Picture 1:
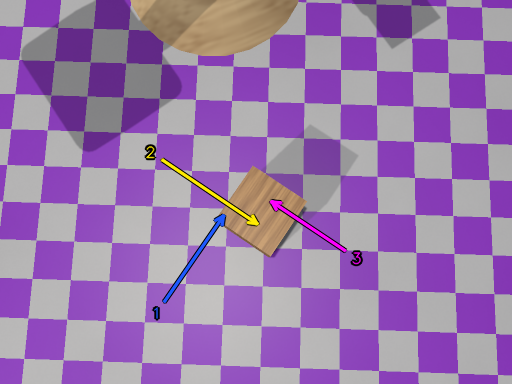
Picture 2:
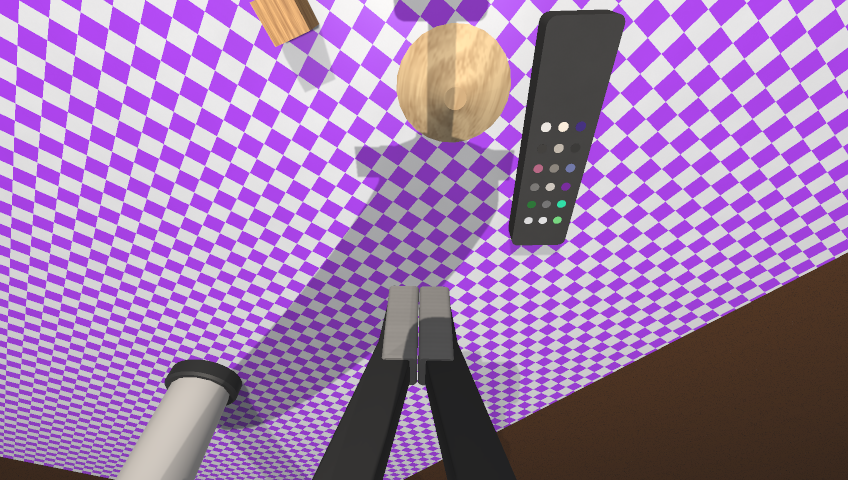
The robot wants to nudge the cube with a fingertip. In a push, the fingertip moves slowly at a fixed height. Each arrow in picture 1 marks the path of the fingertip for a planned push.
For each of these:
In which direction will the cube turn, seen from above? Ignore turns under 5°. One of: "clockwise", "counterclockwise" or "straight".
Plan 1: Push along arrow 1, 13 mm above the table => clockwise
